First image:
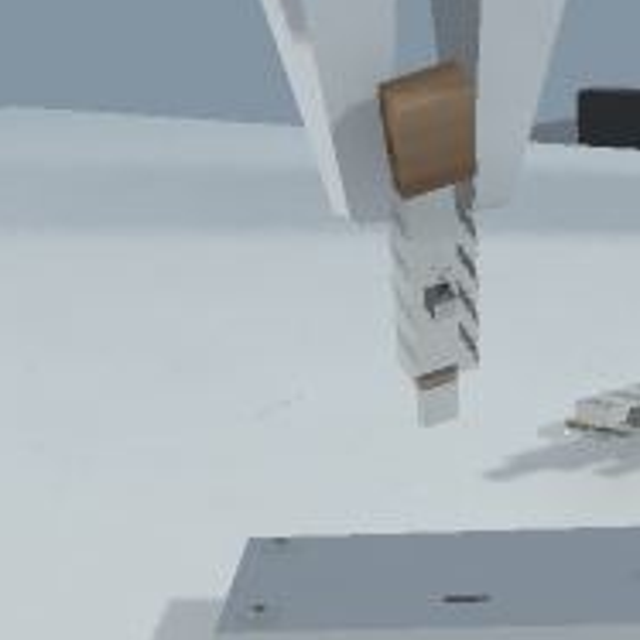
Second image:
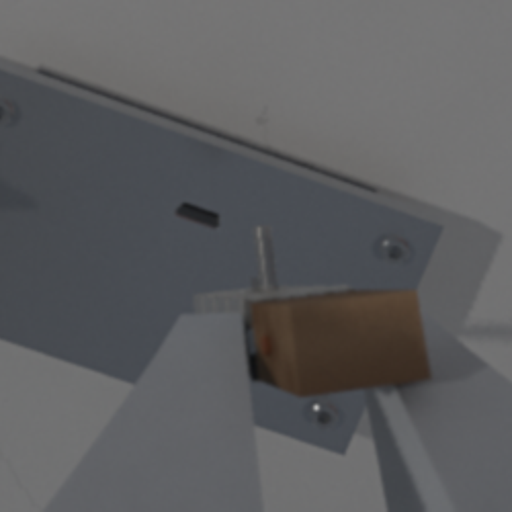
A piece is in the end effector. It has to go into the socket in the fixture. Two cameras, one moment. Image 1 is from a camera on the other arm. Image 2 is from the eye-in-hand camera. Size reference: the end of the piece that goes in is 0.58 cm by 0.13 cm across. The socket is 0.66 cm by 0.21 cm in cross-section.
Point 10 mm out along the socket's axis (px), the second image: (199, 250)
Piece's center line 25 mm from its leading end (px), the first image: (434, 278)
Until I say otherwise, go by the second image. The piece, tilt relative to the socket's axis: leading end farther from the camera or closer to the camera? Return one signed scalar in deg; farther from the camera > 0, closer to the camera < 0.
29.7
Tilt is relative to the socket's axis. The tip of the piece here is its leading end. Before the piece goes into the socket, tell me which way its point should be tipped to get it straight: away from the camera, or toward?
Toward
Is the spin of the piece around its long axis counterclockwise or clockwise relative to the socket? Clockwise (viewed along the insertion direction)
Counterclockwise
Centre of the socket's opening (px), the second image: (199, 215)
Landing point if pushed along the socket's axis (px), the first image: (448, 600)
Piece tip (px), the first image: (440, 419)
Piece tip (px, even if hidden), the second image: (219, 319)
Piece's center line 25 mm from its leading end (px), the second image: (266, 327)
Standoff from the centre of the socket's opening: 25.3 mm
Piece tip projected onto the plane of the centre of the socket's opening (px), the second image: (215, 218)
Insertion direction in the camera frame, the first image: [0.09, 0.95, 0.28]
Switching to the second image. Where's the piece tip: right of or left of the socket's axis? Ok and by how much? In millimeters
2.3 mm right
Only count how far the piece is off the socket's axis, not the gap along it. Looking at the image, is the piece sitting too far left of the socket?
No
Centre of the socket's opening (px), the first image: (466, 598)
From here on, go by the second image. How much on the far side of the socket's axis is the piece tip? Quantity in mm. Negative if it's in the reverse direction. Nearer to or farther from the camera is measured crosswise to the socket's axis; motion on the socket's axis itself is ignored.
0.4
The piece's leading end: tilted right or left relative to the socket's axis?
Left
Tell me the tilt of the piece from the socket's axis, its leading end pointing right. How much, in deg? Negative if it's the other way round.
-9.5
